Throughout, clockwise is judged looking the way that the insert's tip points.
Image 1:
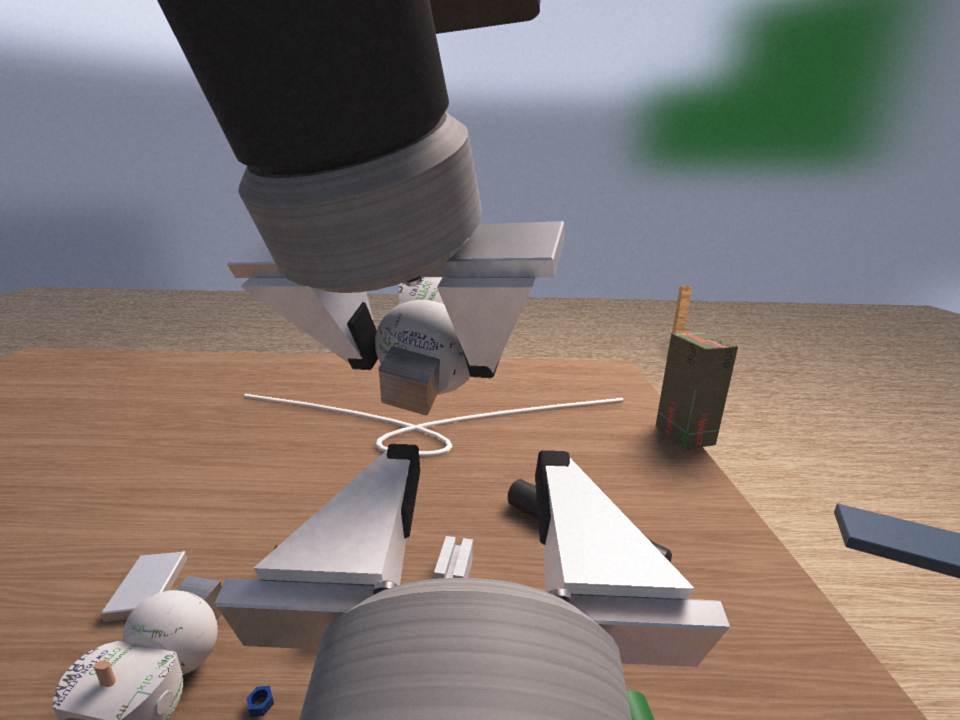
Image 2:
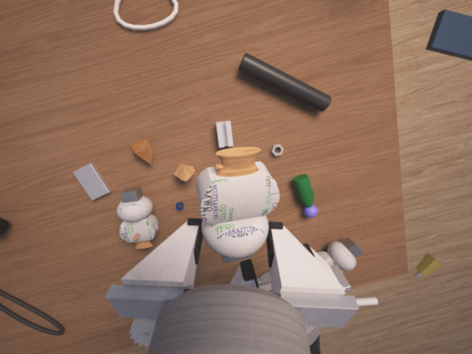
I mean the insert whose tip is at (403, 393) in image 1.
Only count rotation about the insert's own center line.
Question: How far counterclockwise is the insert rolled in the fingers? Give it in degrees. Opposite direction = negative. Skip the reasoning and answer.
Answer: 16
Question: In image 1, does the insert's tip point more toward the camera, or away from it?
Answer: toward
